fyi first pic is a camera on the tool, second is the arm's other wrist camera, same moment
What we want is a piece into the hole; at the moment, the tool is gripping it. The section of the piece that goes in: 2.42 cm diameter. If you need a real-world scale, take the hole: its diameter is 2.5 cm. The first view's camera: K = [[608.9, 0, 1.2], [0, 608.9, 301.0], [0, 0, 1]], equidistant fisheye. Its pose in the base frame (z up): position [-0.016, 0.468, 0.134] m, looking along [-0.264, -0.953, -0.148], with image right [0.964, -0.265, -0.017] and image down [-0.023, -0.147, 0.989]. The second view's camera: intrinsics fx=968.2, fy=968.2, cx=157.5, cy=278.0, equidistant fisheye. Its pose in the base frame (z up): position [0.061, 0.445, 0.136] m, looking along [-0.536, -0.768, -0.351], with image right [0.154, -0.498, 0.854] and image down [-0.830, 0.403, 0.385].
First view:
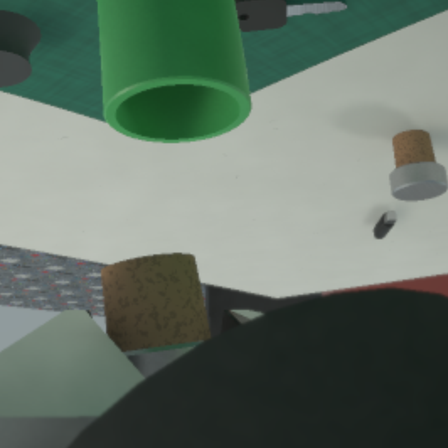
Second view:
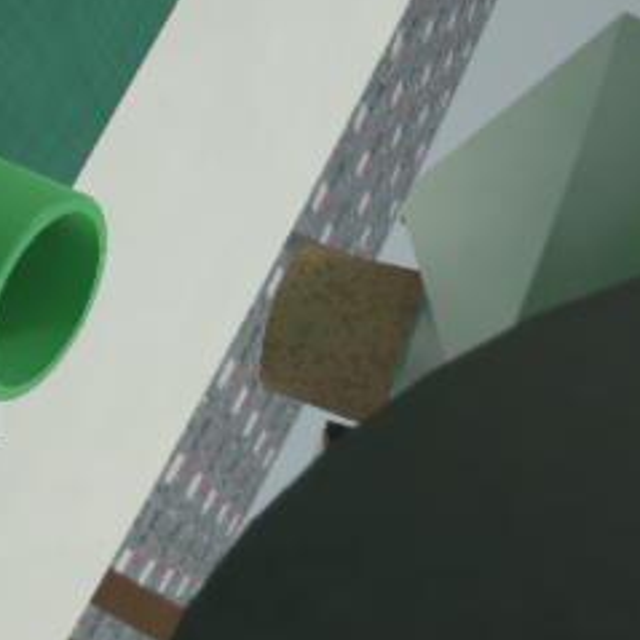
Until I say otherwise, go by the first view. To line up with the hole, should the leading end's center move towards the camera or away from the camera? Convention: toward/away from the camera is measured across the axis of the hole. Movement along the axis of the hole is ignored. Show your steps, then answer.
The first view: leading end at (147, 264), hole at (178, 114)
The second view: leading end at (289, 317), hole at (46, 301)
Let g be the gap along the axis, d the offset away from the first view's camera, and s the offset to the right in the first view
s ≈ -8.4 mm
In the first view it looks 34.8 mm out along the axis: 0.9 g + 0.43 d + 0.02 s = 34.8
In the second view it looks -13.8 mm across the axis (down is positive): -0.64 d - 0.77 s = -13.8
Solving: g = 23.7 mm, d = 31.7 mm
=> Towards

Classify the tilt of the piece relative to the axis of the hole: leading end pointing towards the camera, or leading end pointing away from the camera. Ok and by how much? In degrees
2° towards

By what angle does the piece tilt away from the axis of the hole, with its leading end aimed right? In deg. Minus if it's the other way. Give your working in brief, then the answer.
Leading end at (147, 264)
20 mm back along its center line: (160, 348)
If it were straight, that would be at (149, 348)
The difference has a component of 10.6 px right
At about 4.25 px/mm, that's 10.6 / 4.25 = 2.5 mm
Its back end leans asin(2.5 / 20) = 7° that way, so its leading end points left
=> -7

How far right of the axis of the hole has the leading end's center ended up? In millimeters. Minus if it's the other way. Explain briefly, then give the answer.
Leading end at (147, 264), hole at (178, 114)
Gap along the axis ≈ 23.4 mm
Pushed straight in, it lands at (144, 172)
Its miss has a component of 37.4 px left
Scale that way ≈ 4.47 px/mm
Offset = 37.4 / 4.47 = 8.4 mm
=> -8.4
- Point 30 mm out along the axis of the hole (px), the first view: (187, 262)
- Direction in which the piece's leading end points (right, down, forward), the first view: [-0.11, -0.98, 0.15]
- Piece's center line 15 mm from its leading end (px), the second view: (382, 345)
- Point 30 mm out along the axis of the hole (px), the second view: (250, 399)
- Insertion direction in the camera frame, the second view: [-0.85, -0.38, 0.35]
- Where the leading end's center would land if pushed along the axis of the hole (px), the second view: (158, 259)
